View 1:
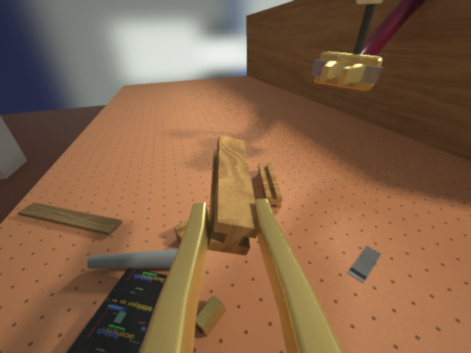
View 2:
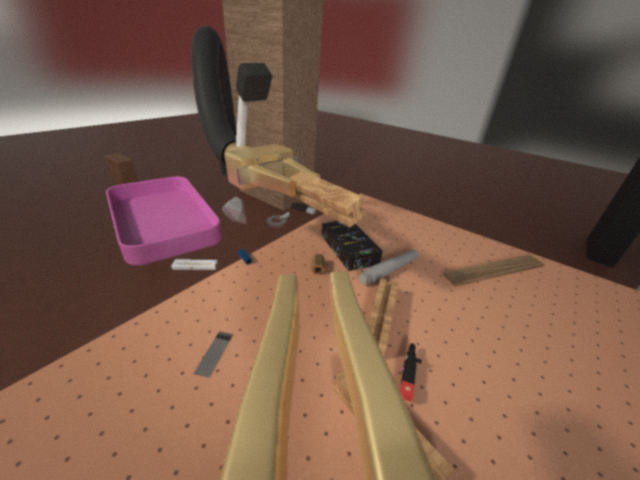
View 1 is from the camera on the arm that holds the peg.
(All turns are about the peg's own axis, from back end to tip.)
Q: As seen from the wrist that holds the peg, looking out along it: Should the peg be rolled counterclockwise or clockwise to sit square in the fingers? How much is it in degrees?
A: 19.3° counterclockwise
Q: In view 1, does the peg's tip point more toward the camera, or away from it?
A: Away
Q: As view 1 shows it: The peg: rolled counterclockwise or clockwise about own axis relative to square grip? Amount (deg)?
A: 19.3° clockwise
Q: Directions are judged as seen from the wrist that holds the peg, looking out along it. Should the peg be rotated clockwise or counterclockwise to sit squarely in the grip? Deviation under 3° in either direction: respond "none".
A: Counterclockwise
